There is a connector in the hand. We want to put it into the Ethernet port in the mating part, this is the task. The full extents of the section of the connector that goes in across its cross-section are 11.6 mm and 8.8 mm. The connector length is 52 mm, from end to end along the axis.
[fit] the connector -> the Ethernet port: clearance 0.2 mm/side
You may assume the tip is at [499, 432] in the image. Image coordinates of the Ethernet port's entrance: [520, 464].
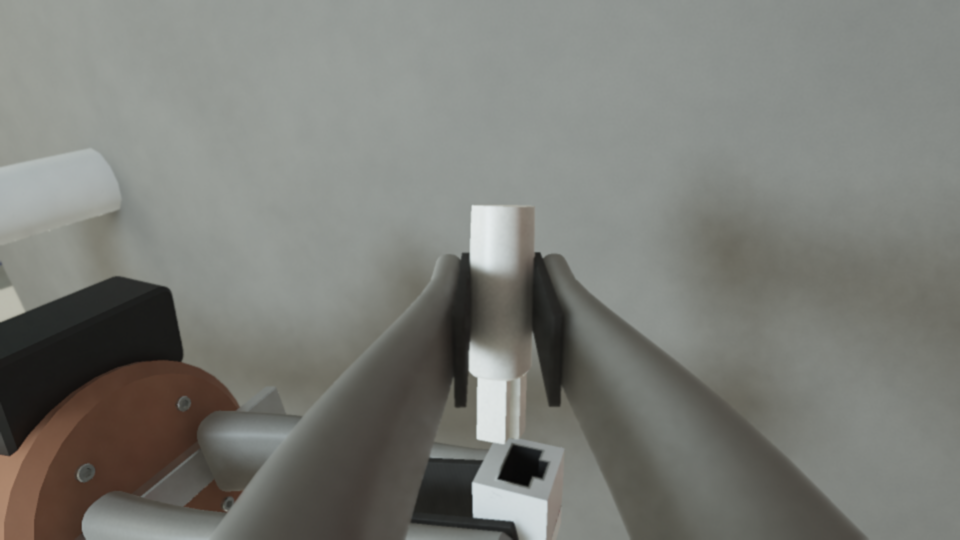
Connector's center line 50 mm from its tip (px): [503, 217]
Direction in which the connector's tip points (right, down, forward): [-0.01, 0.99, 0.15]
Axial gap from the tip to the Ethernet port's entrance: 2.8 mm
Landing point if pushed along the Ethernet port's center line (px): [499, 441]
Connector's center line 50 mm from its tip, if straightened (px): [498, 227]

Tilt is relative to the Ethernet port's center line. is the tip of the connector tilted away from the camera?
no

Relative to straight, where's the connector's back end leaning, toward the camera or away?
It's leaning away from the camera.

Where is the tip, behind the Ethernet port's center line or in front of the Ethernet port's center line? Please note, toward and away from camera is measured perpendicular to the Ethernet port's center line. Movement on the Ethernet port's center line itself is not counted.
Behind

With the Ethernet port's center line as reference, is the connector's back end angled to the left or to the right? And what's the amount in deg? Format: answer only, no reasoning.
Right, 1°
